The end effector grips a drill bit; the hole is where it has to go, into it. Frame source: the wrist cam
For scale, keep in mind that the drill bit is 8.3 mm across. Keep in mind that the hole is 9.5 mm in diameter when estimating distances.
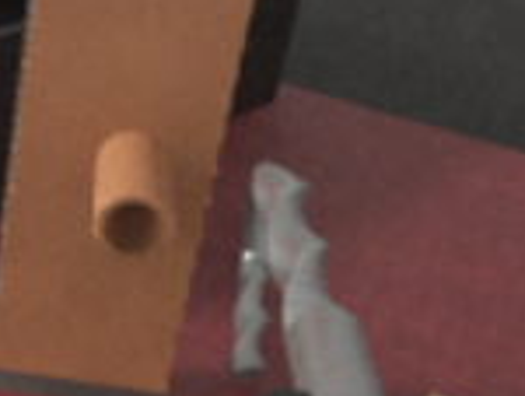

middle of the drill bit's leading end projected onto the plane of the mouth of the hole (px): (278, 179)
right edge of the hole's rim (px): (164, 224)
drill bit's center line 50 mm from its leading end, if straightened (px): (334, 374)

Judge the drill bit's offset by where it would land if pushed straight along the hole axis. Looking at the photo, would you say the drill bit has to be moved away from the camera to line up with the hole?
Yes

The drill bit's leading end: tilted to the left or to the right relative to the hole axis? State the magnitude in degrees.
right, 1°
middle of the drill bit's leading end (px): (278, 180)
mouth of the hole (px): (134, 229)
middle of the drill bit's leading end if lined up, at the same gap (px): (134, 230)
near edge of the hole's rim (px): (129, 202)

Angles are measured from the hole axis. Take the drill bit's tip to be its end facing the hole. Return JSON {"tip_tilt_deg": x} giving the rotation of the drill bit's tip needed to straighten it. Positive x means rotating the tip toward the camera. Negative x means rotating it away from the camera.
{"tip_tilt_deg": 4}

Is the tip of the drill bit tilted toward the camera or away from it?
away
